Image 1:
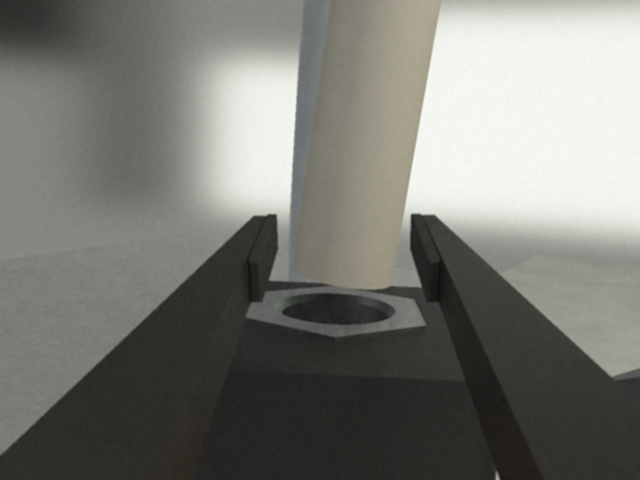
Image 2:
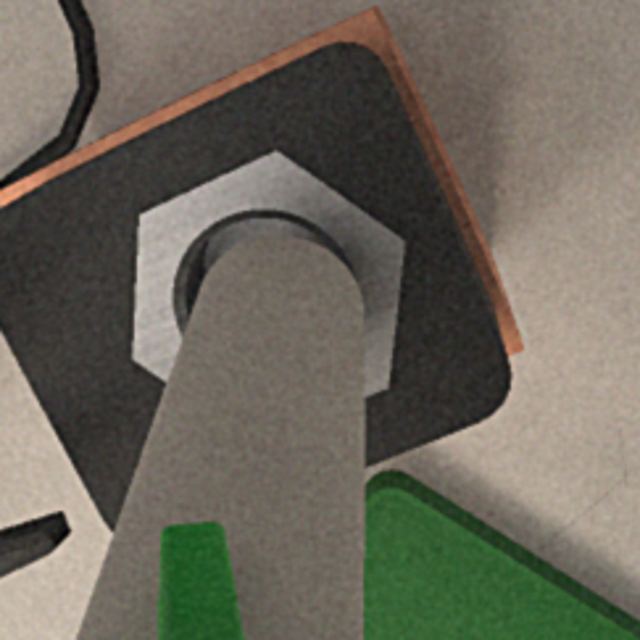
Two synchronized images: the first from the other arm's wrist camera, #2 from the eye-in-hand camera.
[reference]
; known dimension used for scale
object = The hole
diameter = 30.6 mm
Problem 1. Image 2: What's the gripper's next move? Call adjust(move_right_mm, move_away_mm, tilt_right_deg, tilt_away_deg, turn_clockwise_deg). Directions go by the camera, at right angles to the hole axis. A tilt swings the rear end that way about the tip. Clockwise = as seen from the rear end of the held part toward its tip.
adjust(-3.3, 1.4, -4, -5, 0)
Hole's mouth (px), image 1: (335, 307)
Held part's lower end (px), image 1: (341, 274)
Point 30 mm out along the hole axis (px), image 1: (339, 203)
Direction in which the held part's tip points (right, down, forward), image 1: [-0.15, 0.97, 0.17]
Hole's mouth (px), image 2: (265, 301)
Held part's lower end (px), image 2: (280, 315)
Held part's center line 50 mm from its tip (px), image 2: (256, 454)
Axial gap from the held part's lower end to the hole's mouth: 8.9 mm
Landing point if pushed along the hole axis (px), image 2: (284, 301)
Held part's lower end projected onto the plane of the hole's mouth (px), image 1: (339, 304)
